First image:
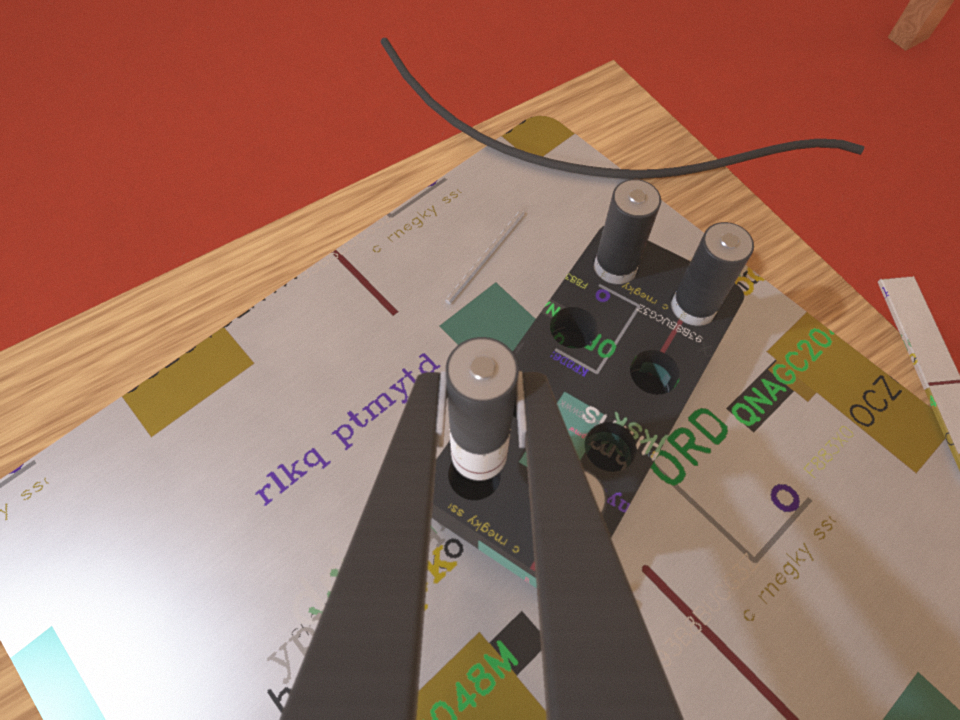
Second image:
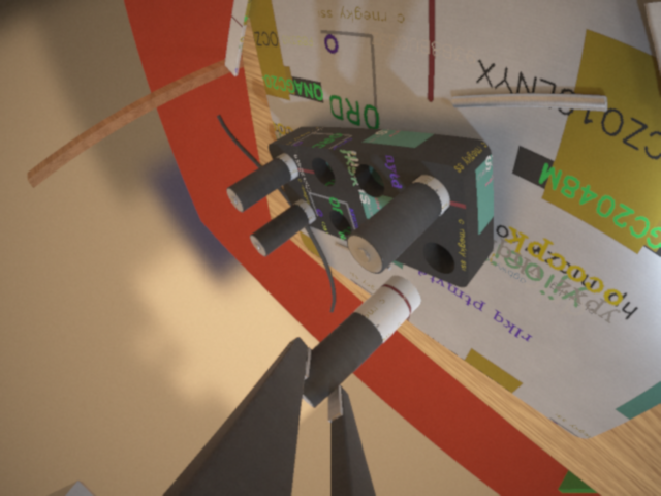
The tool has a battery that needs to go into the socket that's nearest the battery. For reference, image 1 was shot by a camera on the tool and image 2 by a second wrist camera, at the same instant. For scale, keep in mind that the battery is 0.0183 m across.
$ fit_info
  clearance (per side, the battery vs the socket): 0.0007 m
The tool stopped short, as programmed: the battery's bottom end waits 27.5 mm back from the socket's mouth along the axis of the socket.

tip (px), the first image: [479, 453]
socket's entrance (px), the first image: [474, 474]
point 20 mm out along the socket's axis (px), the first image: [474, 457]
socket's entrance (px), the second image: [438, 258]
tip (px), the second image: [405, 290]
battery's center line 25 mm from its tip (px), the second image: [368, 327]
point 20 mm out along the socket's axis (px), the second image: [415, 283]
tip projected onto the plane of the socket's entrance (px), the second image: [438, 255]
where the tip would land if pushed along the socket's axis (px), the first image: [479, 477]
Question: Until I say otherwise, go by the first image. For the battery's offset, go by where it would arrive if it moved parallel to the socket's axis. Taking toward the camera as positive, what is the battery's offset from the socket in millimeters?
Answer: 1.2 mm
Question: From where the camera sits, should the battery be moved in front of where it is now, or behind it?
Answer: behind
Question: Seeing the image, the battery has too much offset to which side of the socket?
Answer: The right
